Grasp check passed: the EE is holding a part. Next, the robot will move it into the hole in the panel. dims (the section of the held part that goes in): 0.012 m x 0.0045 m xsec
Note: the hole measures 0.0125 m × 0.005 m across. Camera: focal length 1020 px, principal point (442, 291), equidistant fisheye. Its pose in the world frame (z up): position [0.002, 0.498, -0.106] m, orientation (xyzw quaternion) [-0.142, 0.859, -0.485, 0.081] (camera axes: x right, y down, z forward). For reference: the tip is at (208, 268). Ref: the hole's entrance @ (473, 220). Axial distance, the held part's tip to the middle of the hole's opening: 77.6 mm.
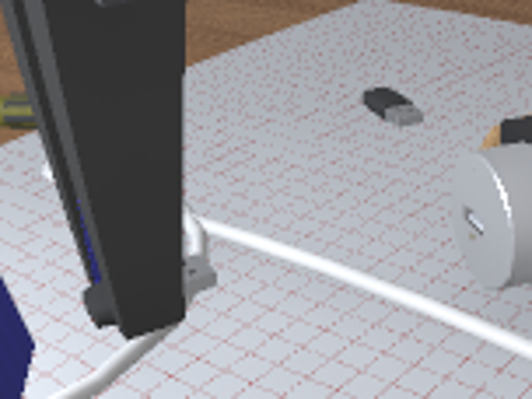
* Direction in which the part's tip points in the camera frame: [0.83, -0.32, 0.47]
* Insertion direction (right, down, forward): [0.91, -0.21, 0.35]
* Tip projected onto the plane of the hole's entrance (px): (473, 212)
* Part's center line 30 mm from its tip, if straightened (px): (98, 293)
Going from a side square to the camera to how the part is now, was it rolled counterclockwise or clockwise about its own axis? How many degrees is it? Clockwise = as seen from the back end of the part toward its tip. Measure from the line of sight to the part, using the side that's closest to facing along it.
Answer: Hard to tell from this view: probably between 47.0° clockwise and 10.0° clockwise. I'd look again from closer, or from another side.
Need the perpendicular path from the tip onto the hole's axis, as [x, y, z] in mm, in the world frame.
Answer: [0.0, 0.0, -2.6]
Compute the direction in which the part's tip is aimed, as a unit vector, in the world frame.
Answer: [-0.60, -0.80, 0.03]
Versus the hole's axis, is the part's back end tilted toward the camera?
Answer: Yes
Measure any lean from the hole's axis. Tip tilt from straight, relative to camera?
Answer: 7.7° away from the camera.
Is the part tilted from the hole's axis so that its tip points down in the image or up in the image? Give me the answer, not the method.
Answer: Up
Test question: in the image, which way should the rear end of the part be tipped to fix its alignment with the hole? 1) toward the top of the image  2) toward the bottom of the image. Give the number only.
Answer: 1
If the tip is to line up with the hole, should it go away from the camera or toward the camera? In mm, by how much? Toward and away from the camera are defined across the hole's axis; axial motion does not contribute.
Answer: Hard to tell from this view: somewhere between 5 mm toward and 6 mm away. I'd look again from closer, or from another side.
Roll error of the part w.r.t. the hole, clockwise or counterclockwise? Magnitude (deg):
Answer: Can't tell exactly from this view: somewhere between 5.0° clockwise and 31.0° counterclockwise. A closer look or another angle would help.
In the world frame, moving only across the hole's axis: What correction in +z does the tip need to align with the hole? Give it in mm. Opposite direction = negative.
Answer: -3
